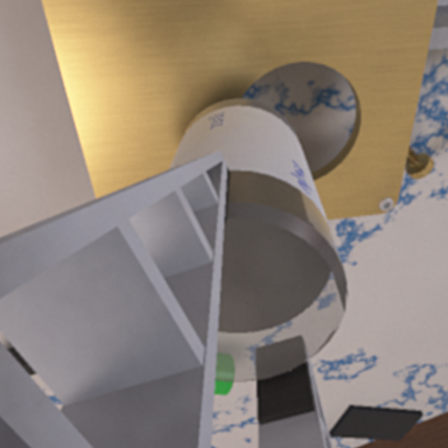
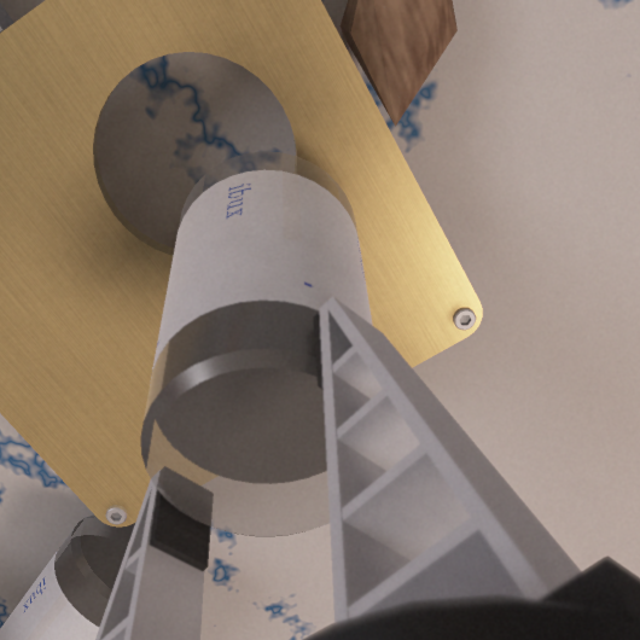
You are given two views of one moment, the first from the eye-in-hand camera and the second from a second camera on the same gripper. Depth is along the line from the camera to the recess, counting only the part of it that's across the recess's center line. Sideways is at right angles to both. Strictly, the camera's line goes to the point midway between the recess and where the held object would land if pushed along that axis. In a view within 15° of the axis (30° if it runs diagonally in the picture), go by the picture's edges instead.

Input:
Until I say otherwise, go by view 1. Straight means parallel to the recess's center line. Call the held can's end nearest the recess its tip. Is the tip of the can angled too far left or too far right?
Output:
Too far right

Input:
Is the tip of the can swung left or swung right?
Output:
It's swung right.

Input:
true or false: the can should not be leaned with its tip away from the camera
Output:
true

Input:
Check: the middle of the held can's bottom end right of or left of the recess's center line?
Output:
left

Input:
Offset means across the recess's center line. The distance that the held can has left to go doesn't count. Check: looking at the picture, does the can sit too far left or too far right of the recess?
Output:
Too far left
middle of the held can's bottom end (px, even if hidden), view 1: (240, 157)
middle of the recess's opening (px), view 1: (297, 128)
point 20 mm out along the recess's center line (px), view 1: (312, 154)
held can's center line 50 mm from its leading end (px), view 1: (238, 229)
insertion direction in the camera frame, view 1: [-0.14, -0.55, 0.82]
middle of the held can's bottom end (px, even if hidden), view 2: (268, 233)
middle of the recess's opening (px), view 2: (196, 161)
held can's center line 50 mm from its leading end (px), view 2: (267, 357)
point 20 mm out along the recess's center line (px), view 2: (192, 183)
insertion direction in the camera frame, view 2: [-0.08, -0.50, 0.86]
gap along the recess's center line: 6 mm
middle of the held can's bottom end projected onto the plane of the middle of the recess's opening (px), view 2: (267, 226)
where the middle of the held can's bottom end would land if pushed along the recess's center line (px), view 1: (238, 149)
